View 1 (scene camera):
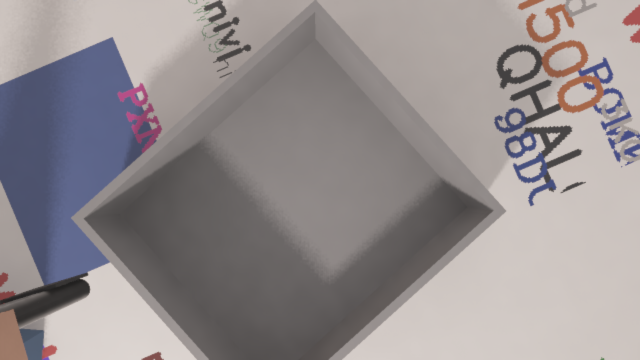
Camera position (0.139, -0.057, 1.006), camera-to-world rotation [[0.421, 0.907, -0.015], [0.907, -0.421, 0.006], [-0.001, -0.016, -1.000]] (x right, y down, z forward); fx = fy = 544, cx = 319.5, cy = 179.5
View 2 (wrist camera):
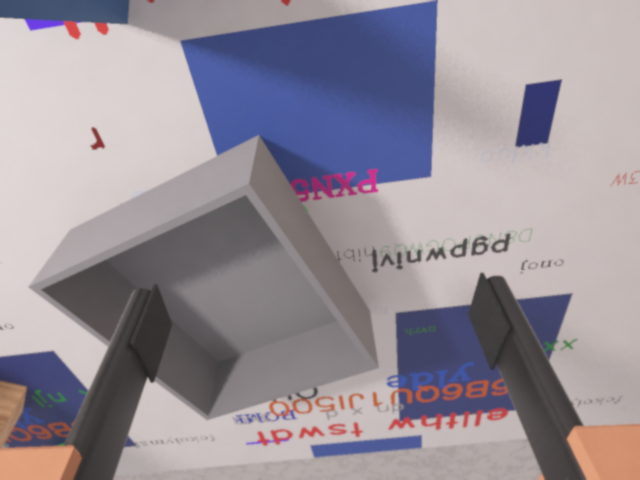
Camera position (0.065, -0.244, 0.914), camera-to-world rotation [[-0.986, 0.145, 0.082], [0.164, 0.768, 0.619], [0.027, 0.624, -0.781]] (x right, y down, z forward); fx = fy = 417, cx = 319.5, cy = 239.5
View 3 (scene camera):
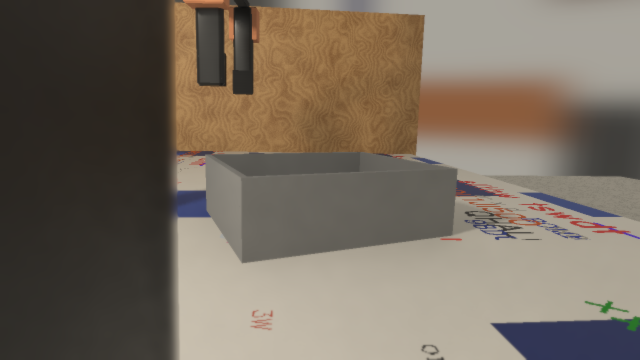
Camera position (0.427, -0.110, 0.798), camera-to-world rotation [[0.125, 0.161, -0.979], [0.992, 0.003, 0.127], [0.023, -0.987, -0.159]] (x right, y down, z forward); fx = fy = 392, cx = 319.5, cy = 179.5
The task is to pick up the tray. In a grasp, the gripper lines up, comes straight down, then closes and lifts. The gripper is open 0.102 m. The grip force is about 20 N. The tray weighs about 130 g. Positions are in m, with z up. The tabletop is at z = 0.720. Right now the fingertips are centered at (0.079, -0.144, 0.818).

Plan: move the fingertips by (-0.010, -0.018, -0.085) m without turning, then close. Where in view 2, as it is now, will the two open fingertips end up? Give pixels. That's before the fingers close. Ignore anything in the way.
(218, 137) and (439, 129)

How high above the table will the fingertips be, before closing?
0.013 m

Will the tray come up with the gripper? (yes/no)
no

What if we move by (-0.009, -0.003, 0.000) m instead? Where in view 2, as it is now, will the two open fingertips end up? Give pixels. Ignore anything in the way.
(188, 294) and (502, 282)

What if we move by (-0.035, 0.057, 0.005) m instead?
(302, 397) and (557, 388)

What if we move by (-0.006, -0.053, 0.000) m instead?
(105, 159) and (511, 145)

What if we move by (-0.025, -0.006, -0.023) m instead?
(242, 236) and (525, 226)
